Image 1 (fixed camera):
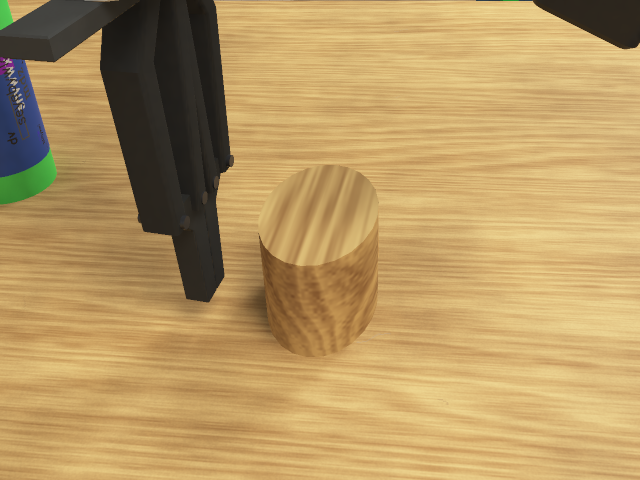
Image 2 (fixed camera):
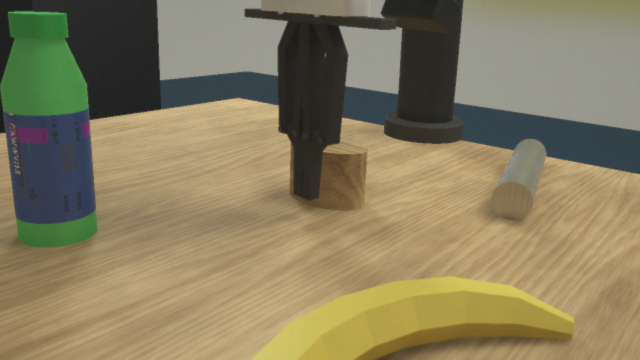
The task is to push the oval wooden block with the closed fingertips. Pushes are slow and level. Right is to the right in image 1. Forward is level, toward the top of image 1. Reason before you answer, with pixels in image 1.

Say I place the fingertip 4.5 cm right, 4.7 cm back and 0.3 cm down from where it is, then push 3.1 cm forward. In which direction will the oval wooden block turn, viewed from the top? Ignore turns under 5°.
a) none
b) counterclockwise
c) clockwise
Center of mass: (321, 256)
Path: (323, 379) to (322, 315)
The line of the push goes through the center of mass.
That leaves almost no lever to turn it.
Answer: a
